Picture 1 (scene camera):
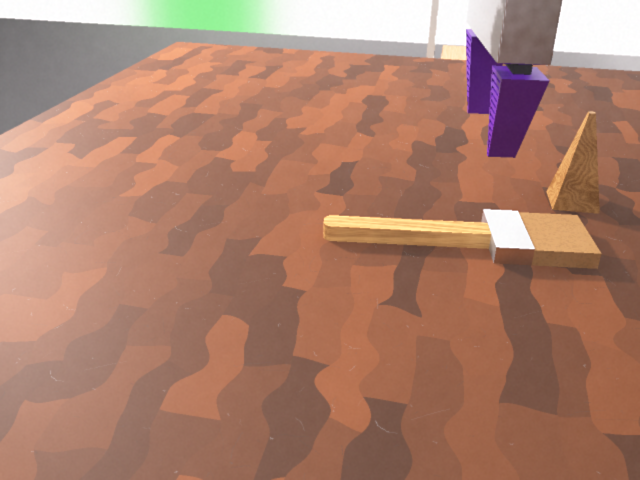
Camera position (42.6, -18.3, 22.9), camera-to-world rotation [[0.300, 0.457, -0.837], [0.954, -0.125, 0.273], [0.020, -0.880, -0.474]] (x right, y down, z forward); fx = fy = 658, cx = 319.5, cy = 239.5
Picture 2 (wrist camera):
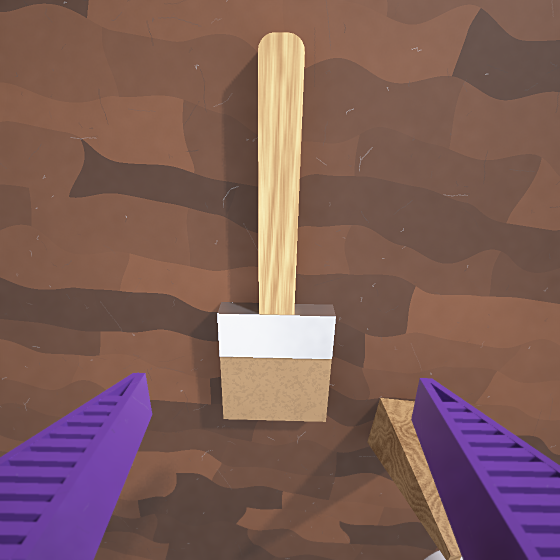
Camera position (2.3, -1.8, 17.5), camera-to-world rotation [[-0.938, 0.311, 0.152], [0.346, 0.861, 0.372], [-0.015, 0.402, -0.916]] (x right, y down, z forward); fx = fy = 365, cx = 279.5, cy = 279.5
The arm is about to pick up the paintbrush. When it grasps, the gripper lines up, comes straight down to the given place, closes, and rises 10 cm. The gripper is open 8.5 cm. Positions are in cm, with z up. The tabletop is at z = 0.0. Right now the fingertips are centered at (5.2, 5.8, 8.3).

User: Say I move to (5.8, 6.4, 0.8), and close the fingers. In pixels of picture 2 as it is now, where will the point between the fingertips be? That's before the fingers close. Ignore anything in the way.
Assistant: (276, 307)

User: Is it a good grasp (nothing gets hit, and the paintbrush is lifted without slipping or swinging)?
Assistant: Yes.
